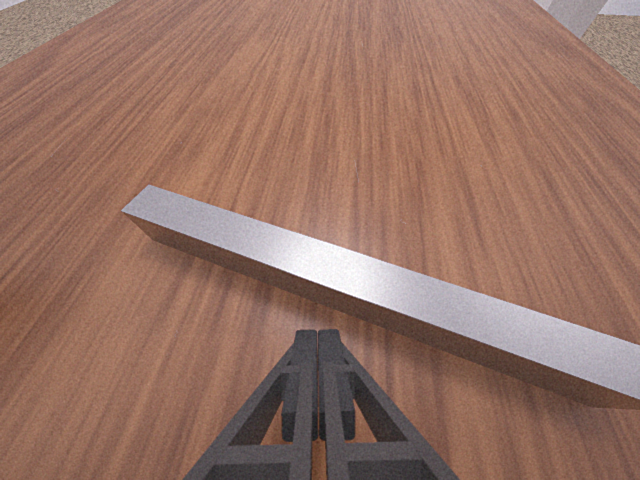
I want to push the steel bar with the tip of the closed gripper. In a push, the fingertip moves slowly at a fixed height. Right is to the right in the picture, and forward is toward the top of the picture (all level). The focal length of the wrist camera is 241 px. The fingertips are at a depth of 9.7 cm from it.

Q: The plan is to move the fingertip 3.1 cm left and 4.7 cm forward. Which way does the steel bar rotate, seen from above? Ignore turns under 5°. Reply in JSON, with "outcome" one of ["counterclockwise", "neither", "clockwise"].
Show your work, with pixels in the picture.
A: The push goes from (317, 339) to (257, 240).
In the picture, it goes mostly up.
The center of mass is at (341, 281).
The push's line passes left of the center of mass.
Pushing up, left of the center of mass, turns it clockwise.
Answer: {"outcome": "clockwise"}
